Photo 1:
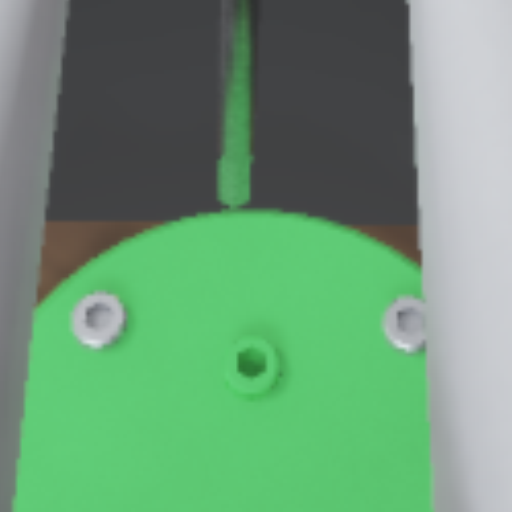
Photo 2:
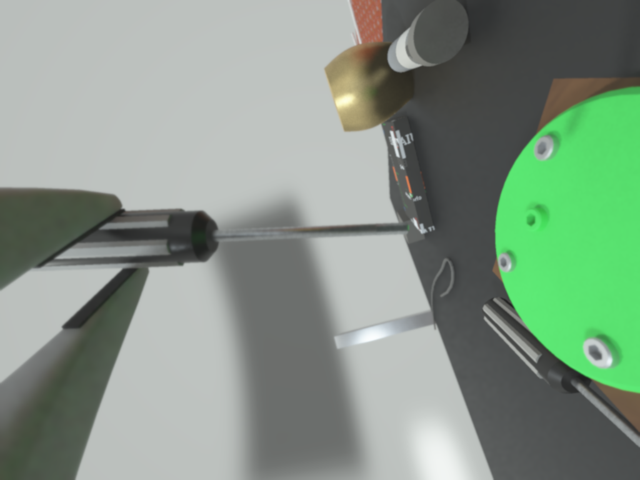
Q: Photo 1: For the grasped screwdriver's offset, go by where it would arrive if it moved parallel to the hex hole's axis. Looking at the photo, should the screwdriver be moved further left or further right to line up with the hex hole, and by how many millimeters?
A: Further right, 2.7 mm
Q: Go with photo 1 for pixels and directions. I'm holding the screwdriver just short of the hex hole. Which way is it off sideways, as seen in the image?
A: Left.
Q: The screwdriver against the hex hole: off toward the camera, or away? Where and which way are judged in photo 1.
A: away
